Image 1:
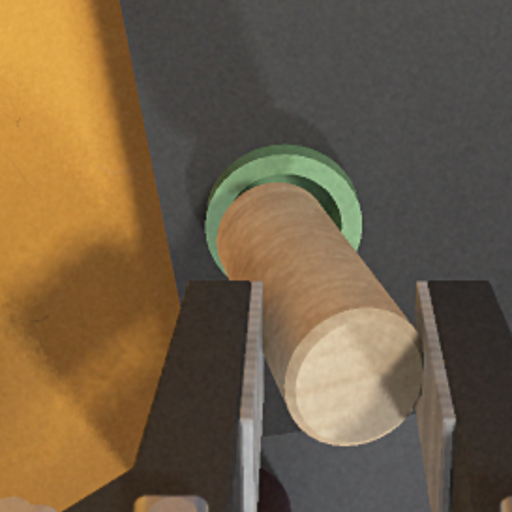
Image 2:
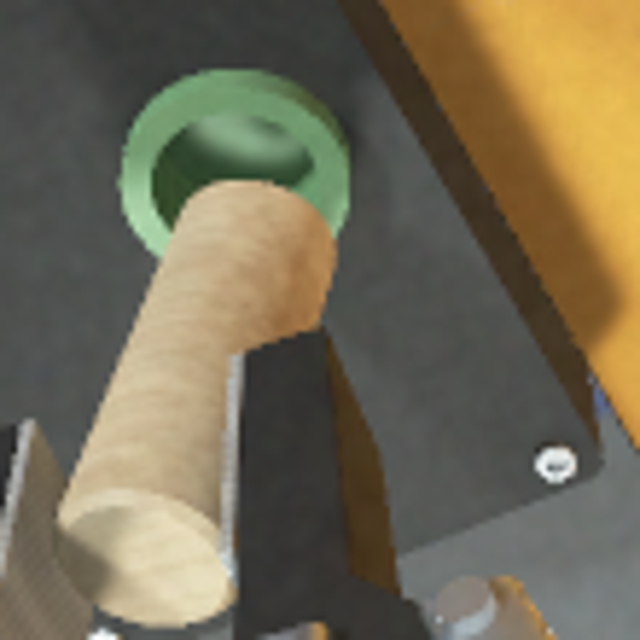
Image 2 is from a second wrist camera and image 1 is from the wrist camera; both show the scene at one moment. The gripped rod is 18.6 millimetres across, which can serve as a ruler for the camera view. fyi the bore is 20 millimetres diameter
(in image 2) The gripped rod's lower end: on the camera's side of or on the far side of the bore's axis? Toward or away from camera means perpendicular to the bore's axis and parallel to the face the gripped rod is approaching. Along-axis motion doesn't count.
Far side
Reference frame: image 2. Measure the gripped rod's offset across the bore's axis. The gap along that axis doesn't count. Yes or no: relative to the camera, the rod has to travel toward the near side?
Yes
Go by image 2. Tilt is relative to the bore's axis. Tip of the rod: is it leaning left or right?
Right.
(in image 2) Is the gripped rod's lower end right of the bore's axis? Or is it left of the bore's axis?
Right
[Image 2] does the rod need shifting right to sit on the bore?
no
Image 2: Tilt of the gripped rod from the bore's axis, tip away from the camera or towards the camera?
Towards
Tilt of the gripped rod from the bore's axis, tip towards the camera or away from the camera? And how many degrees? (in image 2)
Towards, 9 degrees
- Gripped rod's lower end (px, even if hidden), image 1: (271, 234)
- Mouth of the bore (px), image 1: (284, 227)
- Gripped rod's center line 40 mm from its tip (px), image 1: (340, 350)
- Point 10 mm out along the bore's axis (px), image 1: (285, 255)
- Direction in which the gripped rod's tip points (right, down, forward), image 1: [-0.25, -0.22, 0.94]
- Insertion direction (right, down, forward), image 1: [-0.05, -0.30, 0.95]
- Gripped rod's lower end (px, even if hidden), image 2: (258, 237)
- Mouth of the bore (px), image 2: (235, 188)
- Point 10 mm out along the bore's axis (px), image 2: (229, 234)
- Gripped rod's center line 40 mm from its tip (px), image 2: (165, 501)
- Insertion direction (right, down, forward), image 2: [-0.01, -0.43, 0.90]
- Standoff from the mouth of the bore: 7.8 mm
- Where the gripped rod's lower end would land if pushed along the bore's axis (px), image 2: (262, 201)
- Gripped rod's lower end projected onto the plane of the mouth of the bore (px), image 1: (270, 213)
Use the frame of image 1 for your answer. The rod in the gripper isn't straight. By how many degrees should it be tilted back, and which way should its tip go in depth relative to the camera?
4°, tip toward the camera
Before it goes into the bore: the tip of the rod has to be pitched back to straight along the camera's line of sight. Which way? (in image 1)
Toward the lens
